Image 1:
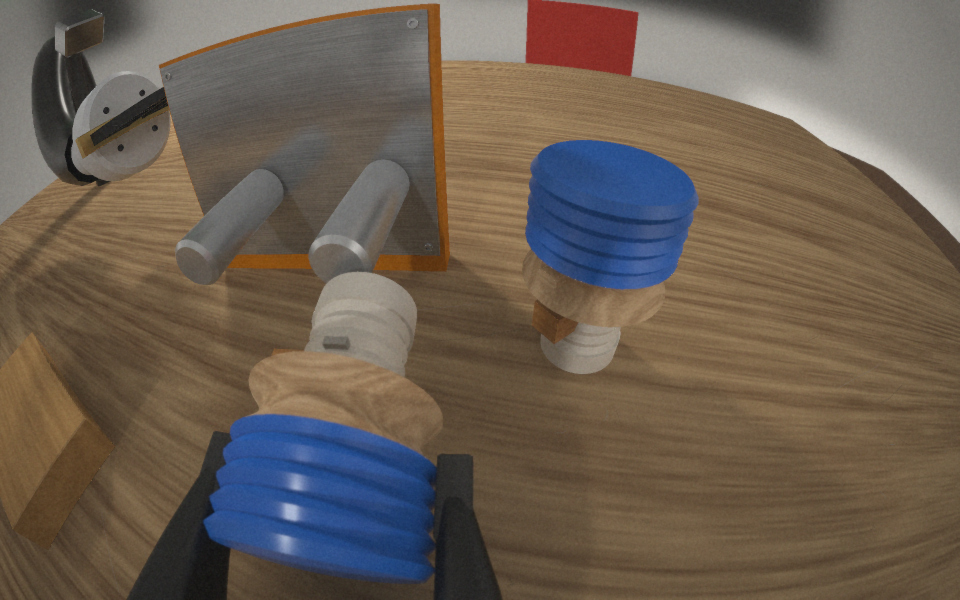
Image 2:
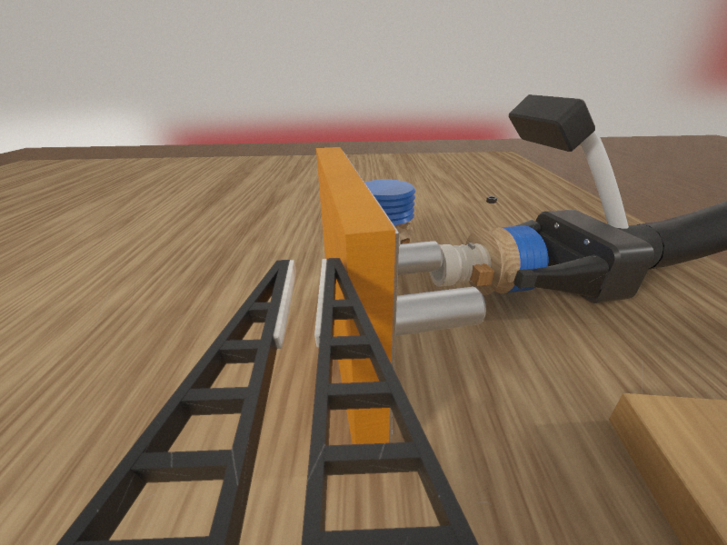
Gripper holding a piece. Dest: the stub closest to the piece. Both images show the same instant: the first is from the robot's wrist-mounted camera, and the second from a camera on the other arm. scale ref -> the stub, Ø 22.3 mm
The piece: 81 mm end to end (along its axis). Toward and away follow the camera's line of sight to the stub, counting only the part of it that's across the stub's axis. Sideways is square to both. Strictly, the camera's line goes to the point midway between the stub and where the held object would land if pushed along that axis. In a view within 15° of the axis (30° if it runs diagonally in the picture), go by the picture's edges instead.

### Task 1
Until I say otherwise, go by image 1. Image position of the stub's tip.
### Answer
(337, 267)

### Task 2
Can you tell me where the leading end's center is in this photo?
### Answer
(368, 308)

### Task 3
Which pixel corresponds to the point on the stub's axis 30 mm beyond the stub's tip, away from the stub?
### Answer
(303, 335)

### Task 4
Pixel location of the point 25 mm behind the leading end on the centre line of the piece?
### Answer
(352, 371)

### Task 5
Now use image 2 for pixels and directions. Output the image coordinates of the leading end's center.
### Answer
(436, 265)

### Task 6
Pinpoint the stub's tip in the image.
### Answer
(438, 255)

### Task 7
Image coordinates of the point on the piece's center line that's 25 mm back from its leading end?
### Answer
(465, 263)

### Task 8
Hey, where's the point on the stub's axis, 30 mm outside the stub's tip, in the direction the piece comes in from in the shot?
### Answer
(475, 251)

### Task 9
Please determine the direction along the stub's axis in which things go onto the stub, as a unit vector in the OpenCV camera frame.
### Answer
[-0.98, 0.11, -0.15]

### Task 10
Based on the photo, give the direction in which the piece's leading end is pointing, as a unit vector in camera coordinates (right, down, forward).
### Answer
[-0.97, 0.09, -0.22]

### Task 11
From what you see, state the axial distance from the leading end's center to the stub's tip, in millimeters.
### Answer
3.8

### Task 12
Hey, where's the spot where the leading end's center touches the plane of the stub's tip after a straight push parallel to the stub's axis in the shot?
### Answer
(432, 266)

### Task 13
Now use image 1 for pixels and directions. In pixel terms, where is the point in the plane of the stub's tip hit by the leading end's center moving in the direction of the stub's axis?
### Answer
(371, 301)

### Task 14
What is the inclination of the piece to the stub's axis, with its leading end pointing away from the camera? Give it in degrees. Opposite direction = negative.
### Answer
-1

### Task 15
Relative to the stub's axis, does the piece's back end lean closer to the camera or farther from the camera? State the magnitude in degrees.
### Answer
1° farther

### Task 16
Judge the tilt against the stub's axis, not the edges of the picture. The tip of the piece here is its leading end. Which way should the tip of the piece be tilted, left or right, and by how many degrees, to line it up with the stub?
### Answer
Right, 4 degrees

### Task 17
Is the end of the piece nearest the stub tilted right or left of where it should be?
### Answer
left

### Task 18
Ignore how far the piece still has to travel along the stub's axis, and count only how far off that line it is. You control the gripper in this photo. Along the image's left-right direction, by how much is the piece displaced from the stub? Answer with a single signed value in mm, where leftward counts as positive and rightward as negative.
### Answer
-14.7 mm

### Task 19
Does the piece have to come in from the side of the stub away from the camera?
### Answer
Yes

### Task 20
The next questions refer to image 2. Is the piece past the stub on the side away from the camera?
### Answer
Yes

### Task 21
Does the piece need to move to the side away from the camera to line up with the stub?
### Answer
No
